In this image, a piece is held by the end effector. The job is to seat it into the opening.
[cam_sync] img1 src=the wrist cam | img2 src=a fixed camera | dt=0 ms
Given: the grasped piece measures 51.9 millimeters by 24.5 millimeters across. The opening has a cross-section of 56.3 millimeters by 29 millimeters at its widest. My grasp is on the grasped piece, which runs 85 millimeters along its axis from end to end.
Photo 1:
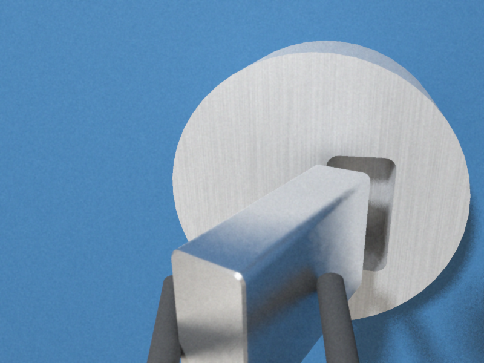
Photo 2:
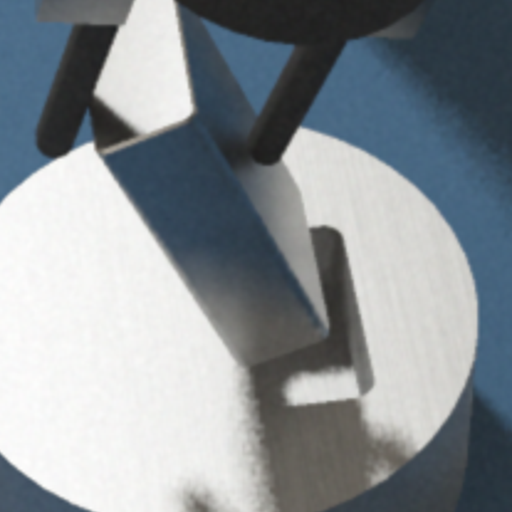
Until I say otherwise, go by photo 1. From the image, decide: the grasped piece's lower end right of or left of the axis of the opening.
left
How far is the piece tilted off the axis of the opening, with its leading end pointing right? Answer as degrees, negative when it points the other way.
+21
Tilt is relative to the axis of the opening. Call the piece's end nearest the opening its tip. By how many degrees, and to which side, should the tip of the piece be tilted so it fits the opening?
21° to the left
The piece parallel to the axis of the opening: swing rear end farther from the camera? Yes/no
yes
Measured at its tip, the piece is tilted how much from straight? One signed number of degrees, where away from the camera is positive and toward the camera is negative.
+2°
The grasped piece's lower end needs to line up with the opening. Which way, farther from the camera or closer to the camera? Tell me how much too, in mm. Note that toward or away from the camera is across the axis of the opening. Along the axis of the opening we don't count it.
farther, 1.5 mm
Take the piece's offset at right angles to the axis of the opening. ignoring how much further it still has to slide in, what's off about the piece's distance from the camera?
it's too close
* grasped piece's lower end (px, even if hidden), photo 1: [338, 226]
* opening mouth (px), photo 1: [357, 216]
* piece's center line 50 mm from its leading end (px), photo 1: [276, 282]
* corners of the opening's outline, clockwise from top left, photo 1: [326, 155], [397, 158], [385, 272], [322, 265]
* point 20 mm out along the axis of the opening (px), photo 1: [356, 238]
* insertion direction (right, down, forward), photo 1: [0.26, -0.38, 0.89]
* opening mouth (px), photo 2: [302, 313]
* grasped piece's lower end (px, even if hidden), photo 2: [270, 277]
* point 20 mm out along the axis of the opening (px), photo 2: [302, 262]
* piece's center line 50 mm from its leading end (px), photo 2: [193, 152]
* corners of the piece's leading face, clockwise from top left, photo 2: [215, 219], [298, 188], [328, 337], [241, 369]
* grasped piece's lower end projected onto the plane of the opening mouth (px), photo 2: [270, 312]
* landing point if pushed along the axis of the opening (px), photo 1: [339, 211]
